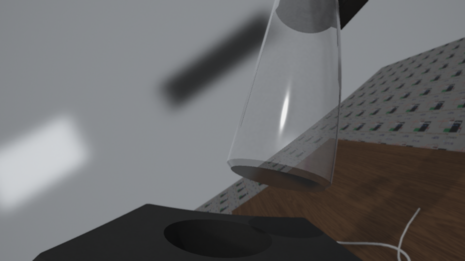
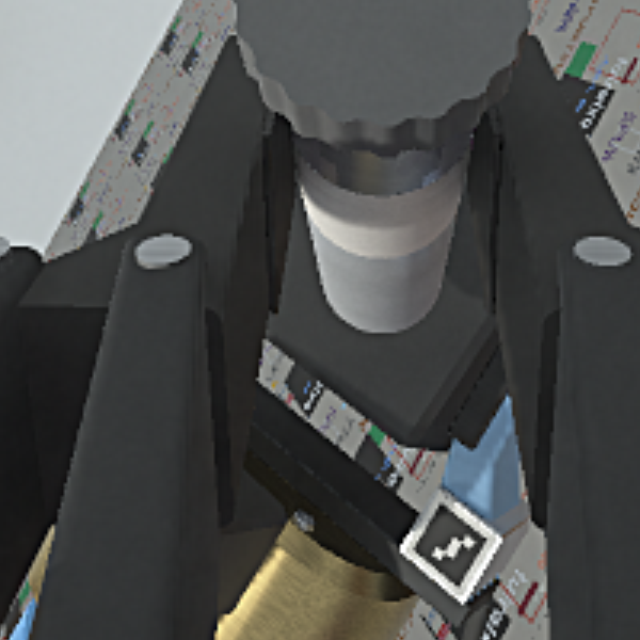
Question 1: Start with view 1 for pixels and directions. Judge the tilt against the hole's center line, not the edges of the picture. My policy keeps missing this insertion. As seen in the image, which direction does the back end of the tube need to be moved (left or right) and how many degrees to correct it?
Left, 10.2 degrees
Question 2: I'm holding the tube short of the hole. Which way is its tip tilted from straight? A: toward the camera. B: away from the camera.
A
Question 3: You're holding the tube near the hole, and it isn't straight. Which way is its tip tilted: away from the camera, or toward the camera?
toward
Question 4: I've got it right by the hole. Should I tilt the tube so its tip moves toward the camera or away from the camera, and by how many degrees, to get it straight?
Tip away from the camera, 13.0°
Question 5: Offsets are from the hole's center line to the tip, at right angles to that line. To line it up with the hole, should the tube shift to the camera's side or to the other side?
the other side
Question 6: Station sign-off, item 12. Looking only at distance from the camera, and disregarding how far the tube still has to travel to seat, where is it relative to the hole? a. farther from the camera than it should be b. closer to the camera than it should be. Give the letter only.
b
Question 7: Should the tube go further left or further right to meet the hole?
left
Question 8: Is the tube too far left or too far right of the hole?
right
